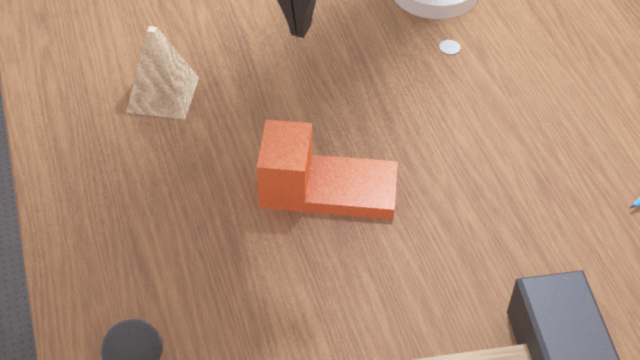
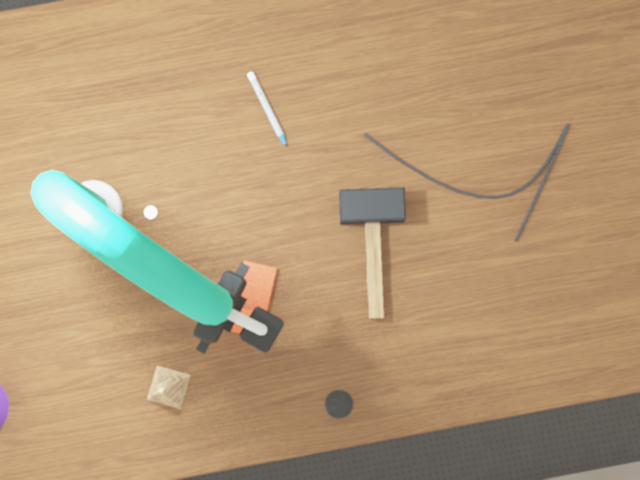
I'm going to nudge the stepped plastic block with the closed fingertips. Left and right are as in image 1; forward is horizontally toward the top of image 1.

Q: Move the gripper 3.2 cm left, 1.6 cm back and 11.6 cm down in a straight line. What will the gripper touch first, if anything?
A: The stepped plastic block
